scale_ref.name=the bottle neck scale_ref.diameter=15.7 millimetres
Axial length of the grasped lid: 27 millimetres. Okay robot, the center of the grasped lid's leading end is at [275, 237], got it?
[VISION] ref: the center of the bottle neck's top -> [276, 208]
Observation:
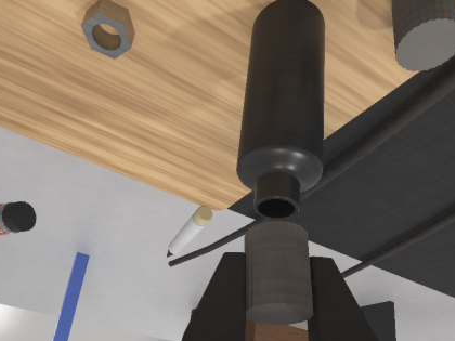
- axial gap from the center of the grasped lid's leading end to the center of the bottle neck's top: 1.14 cm
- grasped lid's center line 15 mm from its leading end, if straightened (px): [272, 279]
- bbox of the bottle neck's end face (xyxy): [253, 196, 299, 219]
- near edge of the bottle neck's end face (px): [276, 196]

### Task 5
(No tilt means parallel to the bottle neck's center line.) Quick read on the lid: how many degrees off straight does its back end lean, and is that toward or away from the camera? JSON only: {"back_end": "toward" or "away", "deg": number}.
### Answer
{"back_end": "toward", "deg": 4}

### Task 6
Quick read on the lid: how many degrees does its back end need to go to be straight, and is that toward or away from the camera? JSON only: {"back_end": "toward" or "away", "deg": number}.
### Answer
{"back_end": "away", "deg": 4}
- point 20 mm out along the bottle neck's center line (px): [272, 261]
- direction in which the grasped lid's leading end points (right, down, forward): [0.05, -0.89, 0.44]
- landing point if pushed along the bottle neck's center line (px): [277, 207]

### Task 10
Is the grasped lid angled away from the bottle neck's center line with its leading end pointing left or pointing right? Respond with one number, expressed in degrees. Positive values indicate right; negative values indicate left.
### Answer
-5

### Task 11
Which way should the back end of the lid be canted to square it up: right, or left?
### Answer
It should be canted left.
